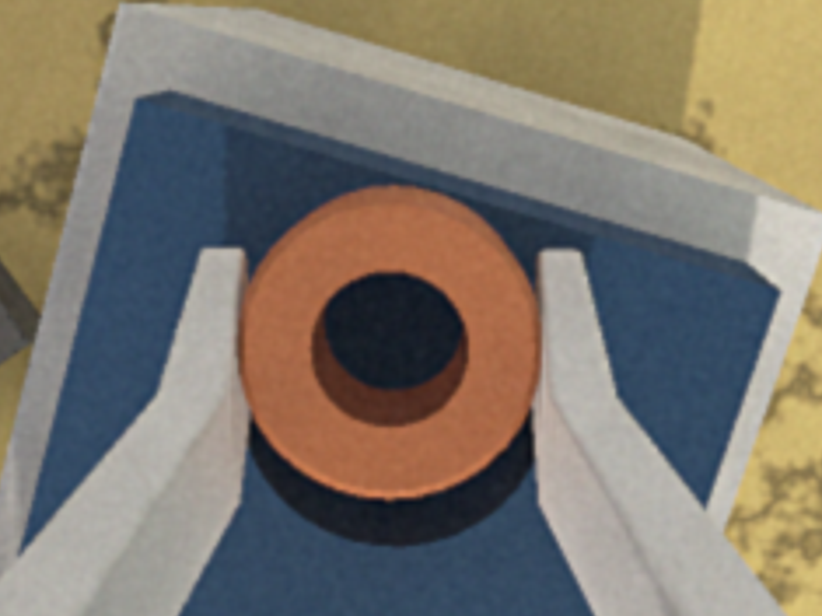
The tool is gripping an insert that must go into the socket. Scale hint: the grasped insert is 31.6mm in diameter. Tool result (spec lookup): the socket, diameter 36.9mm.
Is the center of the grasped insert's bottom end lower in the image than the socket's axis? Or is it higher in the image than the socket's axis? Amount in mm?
Higher, 10 mm
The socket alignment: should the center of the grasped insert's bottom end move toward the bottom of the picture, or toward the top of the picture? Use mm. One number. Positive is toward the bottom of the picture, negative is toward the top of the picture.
+10
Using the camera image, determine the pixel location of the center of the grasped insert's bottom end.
(393, 322)
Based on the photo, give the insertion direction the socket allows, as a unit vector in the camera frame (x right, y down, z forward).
[0.00, -0.19, 0.98]
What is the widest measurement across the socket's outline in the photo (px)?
311 px
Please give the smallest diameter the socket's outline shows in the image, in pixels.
299 px
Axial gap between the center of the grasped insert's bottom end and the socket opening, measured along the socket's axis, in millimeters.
1 mm
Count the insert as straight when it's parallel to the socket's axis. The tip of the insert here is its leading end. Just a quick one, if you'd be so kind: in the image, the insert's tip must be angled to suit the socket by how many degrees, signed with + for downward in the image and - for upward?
-4°
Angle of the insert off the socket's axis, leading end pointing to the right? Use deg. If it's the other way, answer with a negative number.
-1
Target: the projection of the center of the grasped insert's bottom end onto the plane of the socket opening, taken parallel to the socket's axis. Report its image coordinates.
(394, 319)
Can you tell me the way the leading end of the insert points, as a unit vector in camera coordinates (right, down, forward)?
[-0.03, -0.12, 0.99]
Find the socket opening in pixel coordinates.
(394, 399)
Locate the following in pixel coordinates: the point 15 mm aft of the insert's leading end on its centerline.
(391, 341)
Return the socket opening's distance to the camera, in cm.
17.2 cm
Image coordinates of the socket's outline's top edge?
(392, 245)
